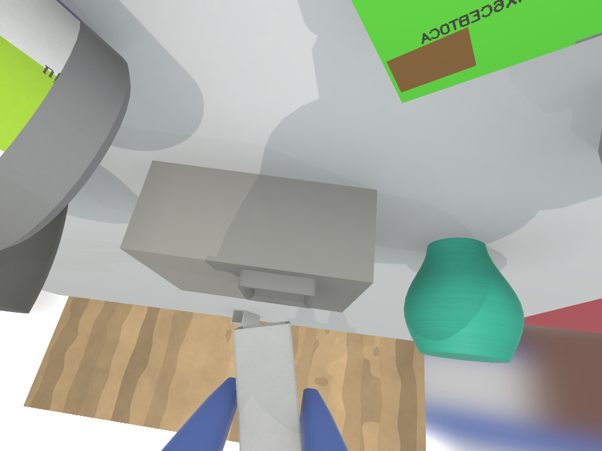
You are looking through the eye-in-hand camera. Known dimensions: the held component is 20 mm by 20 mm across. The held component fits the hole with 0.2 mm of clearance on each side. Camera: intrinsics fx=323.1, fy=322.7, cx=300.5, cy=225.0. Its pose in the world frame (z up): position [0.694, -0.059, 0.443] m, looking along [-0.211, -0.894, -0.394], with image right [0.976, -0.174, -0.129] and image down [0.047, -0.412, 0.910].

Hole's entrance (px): (277, 298)
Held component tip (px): (263, 325)
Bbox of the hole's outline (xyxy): [247, 288, 305, 306]
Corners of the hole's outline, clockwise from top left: (247, 288), (305, 296), (303, 306), (253, 299)
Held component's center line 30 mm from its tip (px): (269, 413)
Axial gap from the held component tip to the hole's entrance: 9.9 mm
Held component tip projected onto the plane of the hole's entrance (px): (267, 298)
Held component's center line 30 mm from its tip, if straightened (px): (247, 417)
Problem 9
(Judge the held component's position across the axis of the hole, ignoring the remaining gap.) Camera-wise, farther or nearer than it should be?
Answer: Farther
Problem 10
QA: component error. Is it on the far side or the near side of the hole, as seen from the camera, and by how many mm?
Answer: Far side, 4.0 mm
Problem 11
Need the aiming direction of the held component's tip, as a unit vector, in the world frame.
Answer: [-0.20, 0.20, -0.96]
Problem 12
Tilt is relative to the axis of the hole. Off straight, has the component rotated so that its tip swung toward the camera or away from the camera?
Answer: Toward the camera
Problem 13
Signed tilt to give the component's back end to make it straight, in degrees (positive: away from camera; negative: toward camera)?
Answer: -8°
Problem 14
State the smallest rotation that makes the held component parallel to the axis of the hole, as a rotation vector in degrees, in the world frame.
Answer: [-12, -12, 0]
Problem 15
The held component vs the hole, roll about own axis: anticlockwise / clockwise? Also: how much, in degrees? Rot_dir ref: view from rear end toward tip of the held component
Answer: Clockwise, 2°
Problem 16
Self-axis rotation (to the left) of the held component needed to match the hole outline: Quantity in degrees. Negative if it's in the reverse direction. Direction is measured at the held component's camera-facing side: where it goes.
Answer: 2
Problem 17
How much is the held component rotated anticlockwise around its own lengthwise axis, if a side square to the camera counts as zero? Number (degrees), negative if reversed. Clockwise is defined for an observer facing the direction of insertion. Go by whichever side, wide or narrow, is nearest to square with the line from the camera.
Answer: 3
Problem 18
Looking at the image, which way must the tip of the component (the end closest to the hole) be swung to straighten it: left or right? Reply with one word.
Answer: right
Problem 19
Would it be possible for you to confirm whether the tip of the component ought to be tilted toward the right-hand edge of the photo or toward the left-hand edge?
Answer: It ought to be tilted toward the right-hand edge.
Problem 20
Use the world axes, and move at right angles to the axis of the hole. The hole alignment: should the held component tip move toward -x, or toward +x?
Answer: +x
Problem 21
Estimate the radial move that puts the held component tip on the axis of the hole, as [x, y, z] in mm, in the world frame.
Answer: [4.5, 2.8, 0.0]
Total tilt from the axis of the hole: 17°
